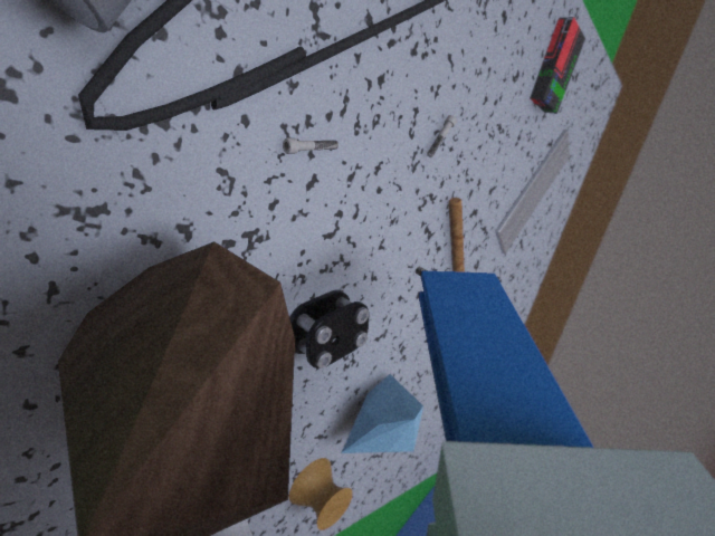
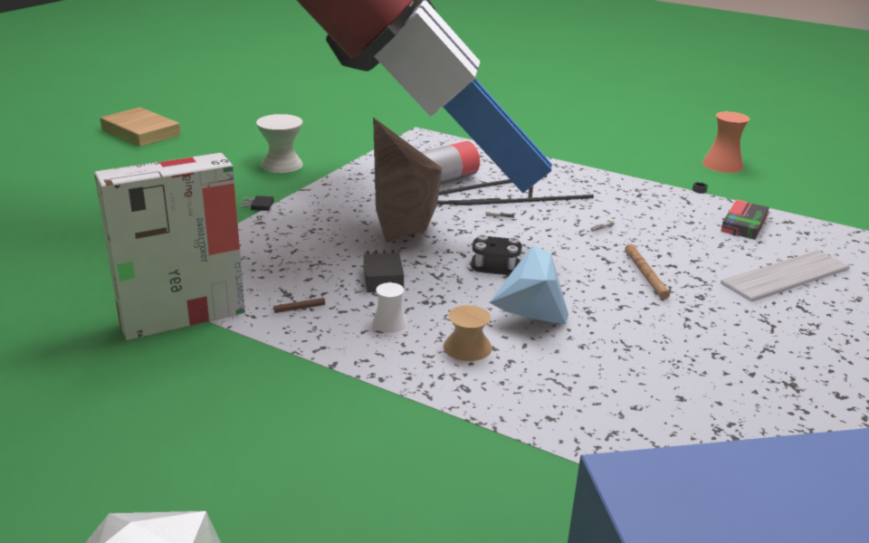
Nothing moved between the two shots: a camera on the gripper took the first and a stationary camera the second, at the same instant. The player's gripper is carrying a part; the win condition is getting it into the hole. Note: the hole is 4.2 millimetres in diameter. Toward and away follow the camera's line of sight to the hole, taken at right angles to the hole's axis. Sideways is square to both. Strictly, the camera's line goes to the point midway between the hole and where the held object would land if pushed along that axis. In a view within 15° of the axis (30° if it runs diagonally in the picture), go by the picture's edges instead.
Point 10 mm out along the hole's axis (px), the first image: (354, 353)
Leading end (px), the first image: (417, 269)
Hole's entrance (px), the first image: (336, 340)
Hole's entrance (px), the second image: (492, 245)
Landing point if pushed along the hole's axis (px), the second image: (527, 225)
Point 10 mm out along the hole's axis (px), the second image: (493, 230)
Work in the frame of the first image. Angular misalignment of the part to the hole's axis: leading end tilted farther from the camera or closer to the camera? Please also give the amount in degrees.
Can't tell exactly from this view: probably between 26° closer and 15° farther. I'd look again from closer, or from another side.
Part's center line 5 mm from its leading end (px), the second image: (530, 190)
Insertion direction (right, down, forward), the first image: [-0.69, -0.35, 0.64]
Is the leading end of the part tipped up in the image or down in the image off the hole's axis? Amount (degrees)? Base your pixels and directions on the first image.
Can't tell exactly from this view: probably between 15° up and 26° down. A closer look or another angle would help.
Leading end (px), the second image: (530, 197)
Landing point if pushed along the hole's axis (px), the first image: (376, 251)
